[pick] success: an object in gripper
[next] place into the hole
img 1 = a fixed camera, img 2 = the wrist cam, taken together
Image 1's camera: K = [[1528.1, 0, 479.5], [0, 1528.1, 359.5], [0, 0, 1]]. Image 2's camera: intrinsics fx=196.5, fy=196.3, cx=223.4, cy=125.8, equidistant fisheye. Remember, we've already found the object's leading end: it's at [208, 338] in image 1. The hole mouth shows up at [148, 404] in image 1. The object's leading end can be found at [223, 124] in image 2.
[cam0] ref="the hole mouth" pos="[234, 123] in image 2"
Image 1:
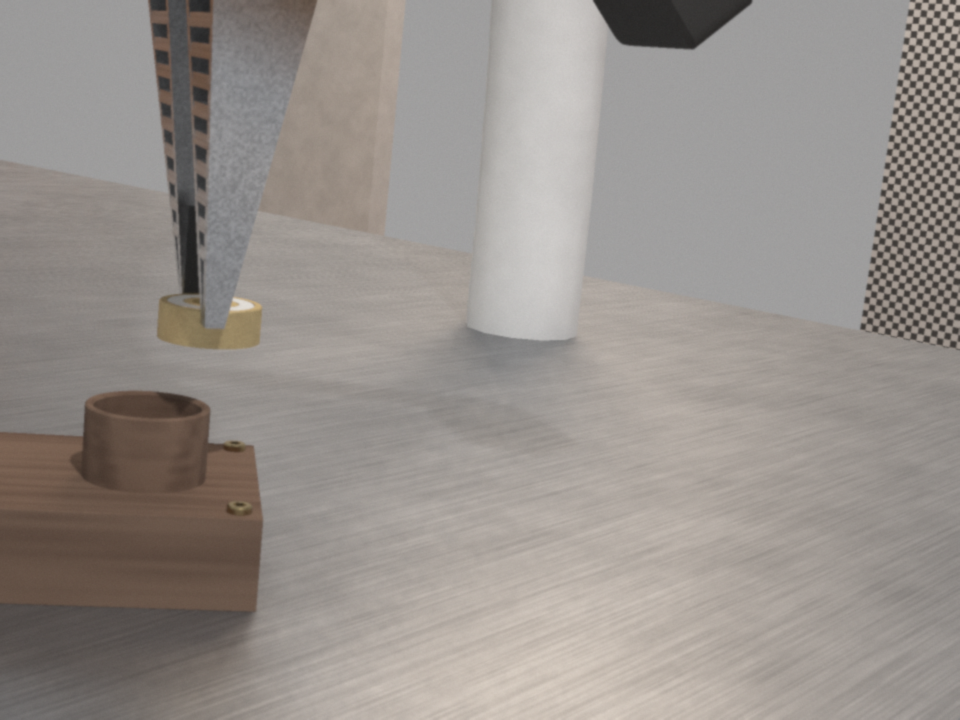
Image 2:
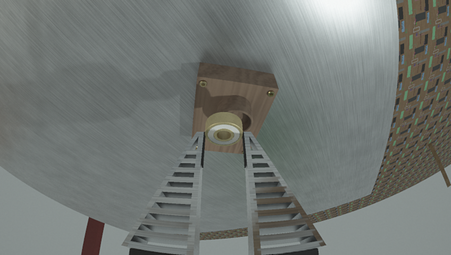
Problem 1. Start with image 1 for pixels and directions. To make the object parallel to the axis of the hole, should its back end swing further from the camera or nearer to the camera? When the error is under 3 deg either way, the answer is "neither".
neither
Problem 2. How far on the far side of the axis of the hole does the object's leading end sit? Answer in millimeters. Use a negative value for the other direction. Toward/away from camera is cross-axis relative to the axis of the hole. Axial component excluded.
11.7
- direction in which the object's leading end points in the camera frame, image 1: [-0.10, 0.98, 0.19]
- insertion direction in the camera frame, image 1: [-0.10, 0.98, 0.19]
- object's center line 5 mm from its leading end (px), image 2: [223, 130]
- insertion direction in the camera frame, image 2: [0.00, -0.75, 0.66]
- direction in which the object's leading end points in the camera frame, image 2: [0.00, -0.75, 0.66]
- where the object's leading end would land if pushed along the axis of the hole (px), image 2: [223, 110]
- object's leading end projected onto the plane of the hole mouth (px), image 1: [204, 397]
